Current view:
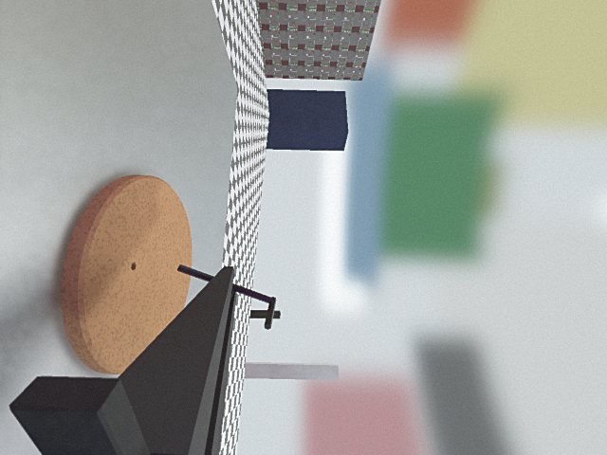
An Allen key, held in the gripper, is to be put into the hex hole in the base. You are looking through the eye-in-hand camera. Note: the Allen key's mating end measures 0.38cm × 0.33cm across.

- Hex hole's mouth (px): (133, 266)
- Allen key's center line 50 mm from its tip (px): (267, 299)
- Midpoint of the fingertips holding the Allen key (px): (231, 279)
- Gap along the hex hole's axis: 21.9 mm
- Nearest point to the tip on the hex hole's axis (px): (176, 267)
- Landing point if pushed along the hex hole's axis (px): (136, 266)
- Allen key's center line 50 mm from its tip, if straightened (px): (274, 269)
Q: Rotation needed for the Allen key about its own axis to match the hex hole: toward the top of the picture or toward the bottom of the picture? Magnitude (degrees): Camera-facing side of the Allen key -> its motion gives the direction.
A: Can't tell exactly from this view: probably between 52° up and 1° down. I'd look again from closer, or from another side.
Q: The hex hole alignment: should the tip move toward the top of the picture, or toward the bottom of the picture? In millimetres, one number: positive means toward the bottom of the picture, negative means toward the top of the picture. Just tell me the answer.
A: -0.1
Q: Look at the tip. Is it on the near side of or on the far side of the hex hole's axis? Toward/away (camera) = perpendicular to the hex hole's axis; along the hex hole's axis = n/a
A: Far side
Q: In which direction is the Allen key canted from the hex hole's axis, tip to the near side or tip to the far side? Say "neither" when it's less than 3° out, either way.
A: Near side
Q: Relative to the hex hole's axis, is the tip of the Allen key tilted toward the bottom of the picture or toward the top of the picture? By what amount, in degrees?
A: Up, 19°
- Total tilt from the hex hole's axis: 22°
